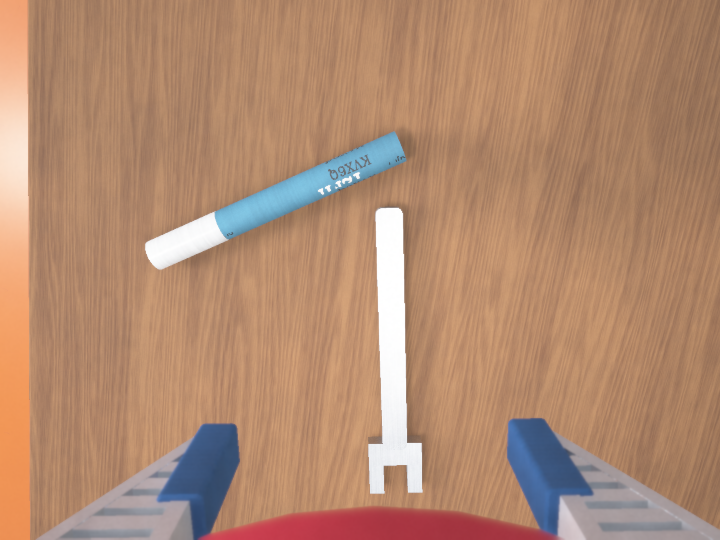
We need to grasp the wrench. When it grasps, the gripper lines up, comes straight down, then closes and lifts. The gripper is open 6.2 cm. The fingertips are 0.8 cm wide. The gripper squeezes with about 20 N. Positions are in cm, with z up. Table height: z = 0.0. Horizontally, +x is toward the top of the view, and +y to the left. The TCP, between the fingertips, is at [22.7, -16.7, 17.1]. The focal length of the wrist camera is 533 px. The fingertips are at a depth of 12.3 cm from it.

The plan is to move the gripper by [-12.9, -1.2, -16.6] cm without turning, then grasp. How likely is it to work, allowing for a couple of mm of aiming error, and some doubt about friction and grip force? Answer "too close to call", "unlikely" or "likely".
too close to call

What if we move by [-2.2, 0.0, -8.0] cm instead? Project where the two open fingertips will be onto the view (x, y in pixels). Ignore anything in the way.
[289, 384] and [450, 382]

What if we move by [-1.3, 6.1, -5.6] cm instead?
[101, 388] and [282, 385]

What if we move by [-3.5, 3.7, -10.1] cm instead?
[212, 393] and [356, 391]

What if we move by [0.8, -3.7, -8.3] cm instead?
[386, 309] and [550, 306]

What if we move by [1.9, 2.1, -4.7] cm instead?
[203, 307] and [403, 303]

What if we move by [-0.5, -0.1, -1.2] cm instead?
[256, 437] and [498, 433]
